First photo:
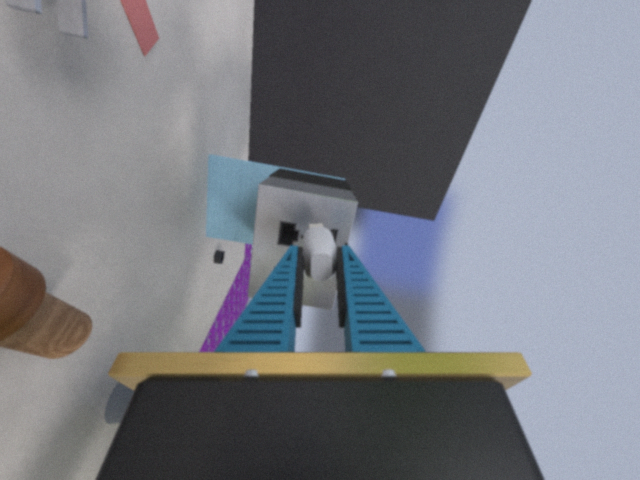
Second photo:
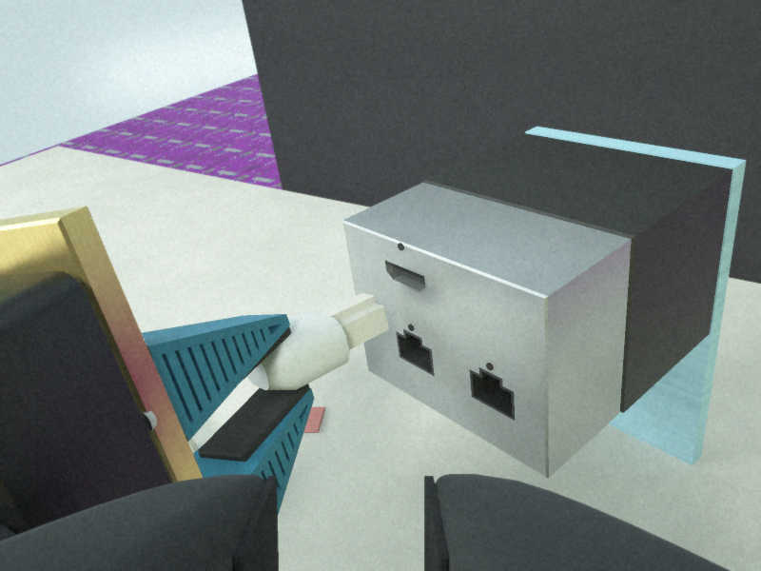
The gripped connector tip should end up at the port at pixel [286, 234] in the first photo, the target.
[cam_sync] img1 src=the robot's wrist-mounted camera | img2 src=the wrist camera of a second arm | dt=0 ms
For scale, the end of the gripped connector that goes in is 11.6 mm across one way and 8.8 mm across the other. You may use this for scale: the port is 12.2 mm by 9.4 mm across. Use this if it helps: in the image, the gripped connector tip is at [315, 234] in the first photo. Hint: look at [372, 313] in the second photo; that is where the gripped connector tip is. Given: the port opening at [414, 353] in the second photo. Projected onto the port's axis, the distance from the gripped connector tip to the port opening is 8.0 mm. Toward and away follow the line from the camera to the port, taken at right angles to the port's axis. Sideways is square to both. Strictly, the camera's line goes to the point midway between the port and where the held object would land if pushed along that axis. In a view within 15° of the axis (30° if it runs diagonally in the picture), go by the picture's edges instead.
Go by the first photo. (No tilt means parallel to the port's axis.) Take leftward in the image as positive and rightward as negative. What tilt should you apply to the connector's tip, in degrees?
-4°
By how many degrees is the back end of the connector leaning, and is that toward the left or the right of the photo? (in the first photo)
4°, toward the right.
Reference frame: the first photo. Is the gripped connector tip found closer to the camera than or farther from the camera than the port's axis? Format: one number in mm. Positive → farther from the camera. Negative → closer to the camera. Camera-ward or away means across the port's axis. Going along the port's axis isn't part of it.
-5.9
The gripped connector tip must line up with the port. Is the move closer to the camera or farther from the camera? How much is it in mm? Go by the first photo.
farther, 5.9 mm
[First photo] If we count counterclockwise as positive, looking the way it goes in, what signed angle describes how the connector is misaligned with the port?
10°
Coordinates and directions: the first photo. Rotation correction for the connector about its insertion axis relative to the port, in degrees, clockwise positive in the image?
+10
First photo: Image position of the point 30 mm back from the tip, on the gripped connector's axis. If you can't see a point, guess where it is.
[320, 260]
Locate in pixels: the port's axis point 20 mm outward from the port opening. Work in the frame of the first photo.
[281, 248]
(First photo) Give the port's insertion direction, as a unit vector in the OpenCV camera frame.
[0.00, -0.35, 0.94]
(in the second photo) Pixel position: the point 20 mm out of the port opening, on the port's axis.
[359, 389]
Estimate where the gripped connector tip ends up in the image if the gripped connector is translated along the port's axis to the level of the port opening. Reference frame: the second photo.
[395, 300]
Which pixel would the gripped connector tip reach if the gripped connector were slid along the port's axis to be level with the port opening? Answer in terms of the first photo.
[316, 229]
